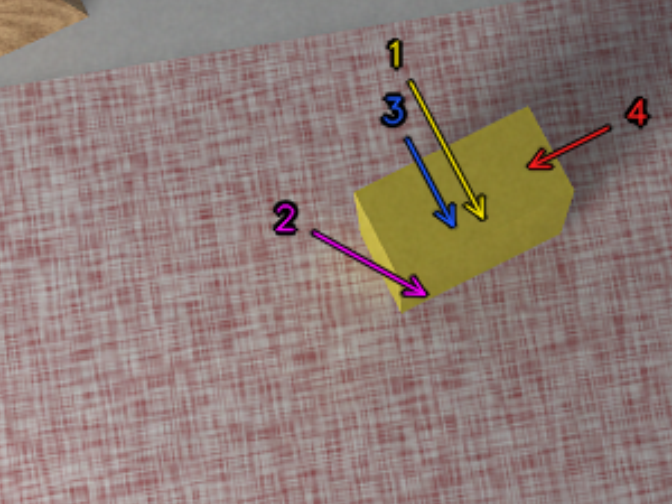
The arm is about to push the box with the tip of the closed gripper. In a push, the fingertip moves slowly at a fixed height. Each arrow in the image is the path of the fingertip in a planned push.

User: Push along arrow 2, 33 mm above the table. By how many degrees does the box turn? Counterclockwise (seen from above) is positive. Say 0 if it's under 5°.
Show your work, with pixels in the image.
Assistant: The push goes from (313, 232) to (424, 294).
In the image, it goes mostly right.
The center of mass is at (462, 213).
The push's line passes below the center of mass.
Pushing right, below the center of mass, turns it counterclockwise.
Answer: 25
